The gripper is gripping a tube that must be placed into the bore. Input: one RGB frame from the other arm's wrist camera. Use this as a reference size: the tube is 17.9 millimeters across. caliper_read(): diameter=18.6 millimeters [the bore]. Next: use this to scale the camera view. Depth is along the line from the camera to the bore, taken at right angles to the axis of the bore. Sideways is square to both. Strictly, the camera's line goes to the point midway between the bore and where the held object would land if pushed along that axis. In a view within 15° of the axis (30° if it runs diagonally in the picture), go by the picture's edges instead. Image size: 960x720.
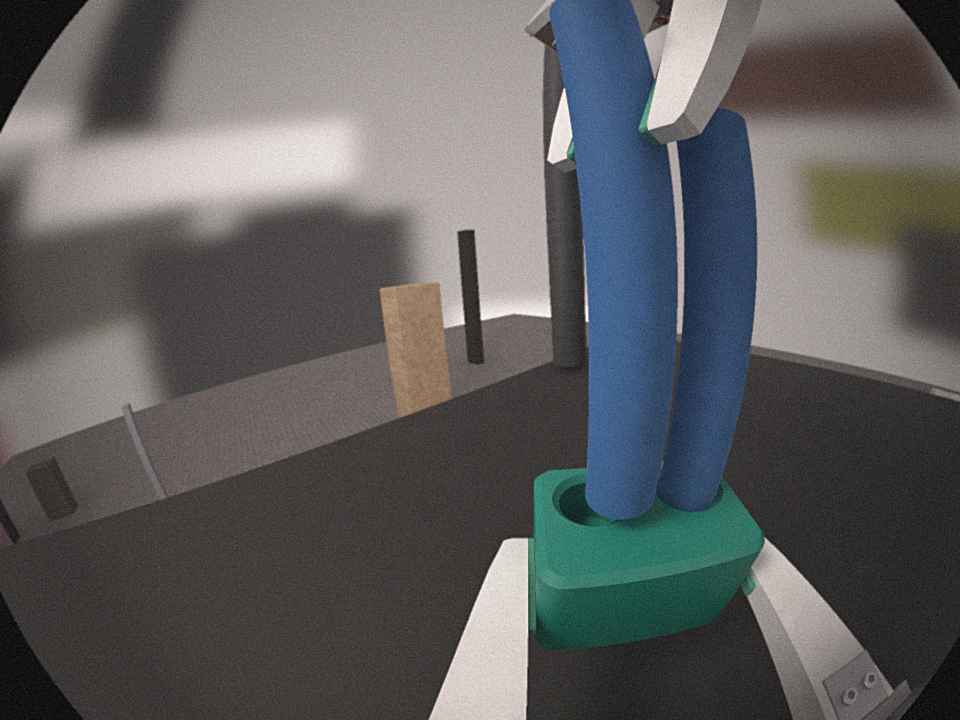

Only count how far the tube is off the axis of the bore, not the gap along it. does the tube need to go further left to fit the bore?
yes

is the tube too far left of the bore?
no

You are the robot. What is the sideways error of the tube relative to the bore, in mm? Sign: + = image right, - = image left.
+7.1 mm

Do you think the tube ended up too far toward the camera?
Yes

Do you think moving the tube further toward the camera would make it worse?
Yes

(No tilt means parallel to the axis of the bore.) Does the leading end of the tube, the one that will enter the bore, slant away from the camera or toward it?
away

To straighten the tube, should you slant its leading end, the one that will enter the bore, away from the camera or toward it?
toward

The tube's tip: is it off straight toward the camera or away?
Away, by 2°.

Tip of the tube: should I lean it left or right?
Left.
